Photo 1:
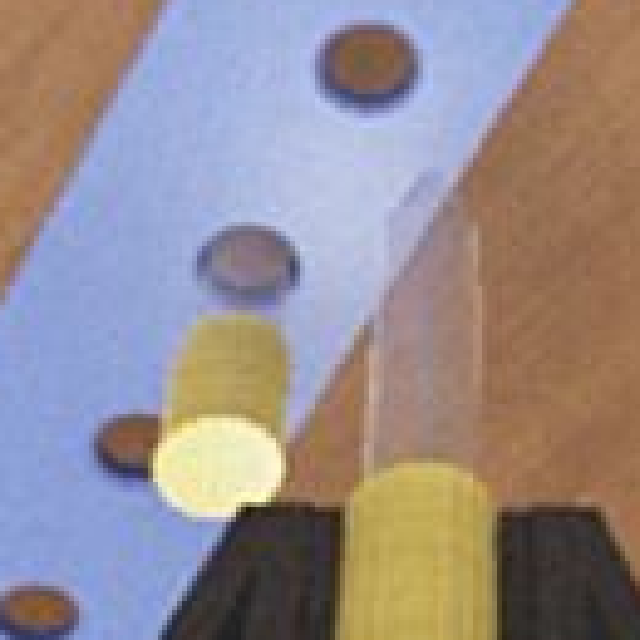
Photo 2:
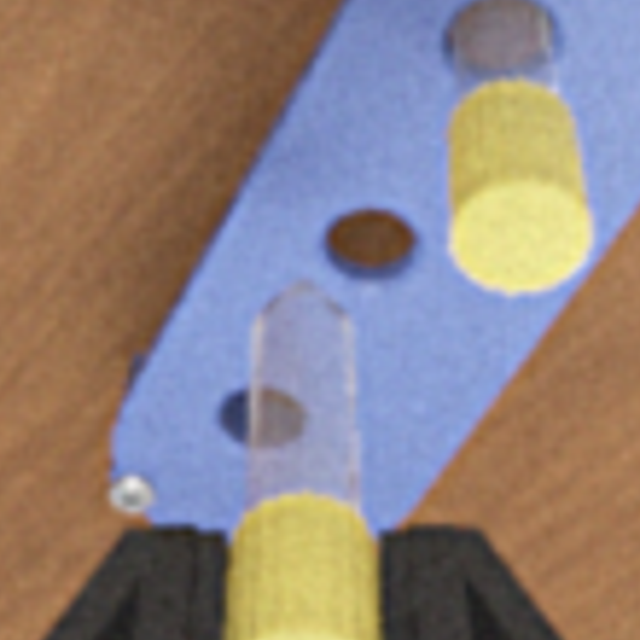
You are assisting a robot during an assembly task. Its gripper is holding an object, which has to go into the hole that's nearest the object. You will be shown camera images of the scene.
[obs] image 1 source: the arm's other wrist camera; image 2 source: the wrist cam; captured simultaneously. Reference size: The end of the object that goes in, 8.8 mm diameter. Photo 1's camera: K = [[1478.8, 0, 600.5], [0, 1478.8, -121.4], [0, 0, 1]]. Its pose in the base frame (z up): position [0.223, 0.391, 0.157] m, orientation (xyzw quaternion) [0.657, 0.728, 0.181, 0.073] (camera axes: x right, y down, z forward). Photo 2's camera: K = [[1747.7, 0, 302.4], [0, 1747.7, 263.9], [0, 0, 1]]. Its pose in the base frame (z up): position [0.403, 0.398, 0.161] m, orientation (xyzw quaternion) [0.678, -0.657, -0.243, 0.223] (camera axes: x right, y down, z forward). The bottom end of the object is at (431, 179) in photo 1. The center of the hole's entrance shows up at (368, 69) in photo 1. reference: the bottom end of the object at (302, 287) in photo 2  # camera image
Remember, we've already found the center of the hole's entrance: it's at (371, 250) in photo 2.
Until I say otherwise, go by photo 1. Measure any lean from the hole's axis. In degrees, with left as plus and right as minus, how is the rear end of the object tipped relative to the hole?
+3°
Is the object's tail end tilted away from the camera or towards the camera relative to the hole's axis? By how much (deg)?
away, 7°
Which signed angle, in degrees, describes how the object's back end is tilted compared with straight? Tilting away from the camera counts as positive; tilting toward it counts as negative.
+7°
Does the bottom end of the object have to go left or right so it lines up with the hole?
left
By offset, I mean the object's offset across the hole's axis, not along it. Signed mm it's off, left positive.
-6 mm
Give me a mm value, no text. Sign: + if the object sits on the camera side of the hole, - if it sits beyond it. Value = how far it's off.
-5
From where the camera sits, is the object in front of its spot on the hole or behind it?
behind
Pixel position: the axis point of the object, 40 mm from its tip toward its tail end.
(419, 545)
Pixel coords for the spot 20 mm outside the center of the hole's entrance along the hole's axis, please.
(365, 176)
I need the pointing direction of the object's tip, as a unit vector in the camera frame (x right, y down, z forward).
[-0.08, -0.48, 0.87]
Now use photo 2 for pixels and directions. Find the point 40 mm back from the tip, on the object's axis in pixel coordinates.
(302, 574)
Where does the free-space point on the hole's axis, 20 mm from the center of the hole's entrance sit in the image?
(369, 386)
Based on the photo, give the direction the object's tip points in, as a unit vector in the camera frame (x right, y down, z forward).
[0.00, -0.51, 0.86]
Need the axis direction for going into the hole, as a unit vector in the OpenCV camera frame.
[0.04, -0.62, 0.78]
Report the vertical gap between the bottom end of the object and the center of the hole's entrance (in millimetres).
12 mm
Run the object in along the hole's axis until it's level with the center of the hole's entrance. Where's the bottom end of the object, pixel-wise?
(307, 208)
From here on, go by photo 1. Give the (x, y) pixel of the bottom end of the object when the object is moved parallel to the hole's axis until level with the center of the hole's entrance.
(428, 114)
